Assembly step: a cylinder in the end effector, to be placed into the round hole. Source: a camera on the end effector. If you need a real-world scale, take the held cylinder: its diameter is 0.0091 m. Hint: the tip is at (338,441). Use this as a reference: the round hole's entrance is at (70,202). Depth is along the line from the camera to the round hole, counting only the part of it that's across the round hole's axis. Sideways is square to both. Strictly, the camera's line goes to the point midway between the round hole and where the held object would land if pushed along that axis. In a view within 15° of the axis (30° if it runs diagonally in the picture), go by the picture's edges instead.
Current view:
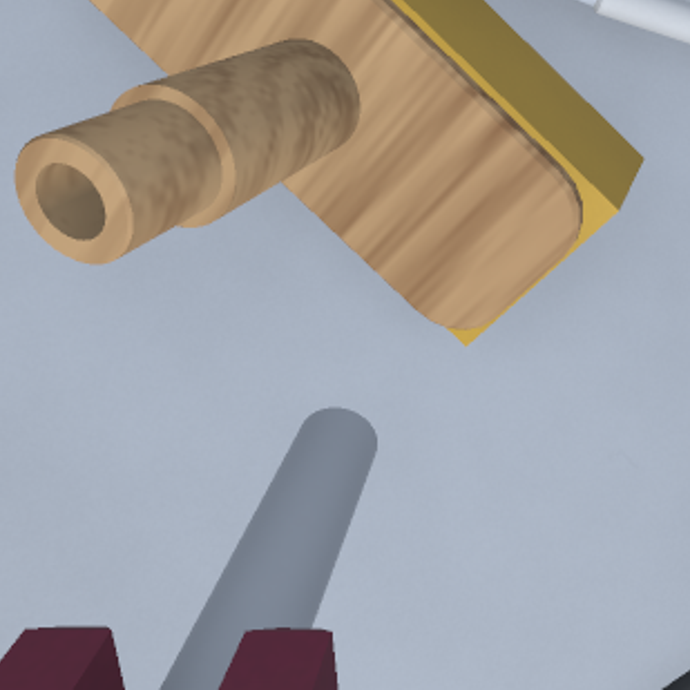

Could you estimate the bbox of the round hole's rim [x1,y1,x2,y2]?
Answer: [35, 163, 105, 240]
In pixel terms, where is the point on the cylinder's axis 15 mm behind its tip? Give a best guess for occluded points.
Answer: (291,545)
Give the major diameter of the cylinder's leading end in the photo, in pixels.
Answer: 80
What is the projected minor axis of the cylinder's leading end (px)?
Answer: 65
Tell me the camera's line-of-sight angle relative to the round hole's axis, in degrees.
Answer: 54
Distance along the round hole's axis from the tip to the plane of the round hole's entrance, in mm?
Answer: 1.3 mm
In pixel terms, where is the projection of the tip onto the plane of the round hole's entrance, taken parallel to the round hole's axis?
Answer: (344,433)
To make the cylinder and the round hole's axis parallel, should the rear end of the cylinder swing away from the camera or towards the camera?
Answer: away
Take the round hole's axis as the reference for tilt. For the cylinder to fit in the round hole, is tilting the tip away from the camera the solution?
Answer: No
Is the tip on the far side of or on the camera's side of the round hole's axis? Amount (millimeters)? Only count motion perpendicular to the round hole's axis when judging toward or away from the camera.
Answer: 9.6 mm to the camera's side
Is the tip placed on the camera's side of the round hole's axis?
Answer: yes
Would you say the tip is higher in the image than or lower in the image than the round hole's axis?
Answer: lower
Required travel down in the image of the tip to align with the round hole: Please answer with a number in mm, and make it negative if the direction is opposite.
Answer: -40.4
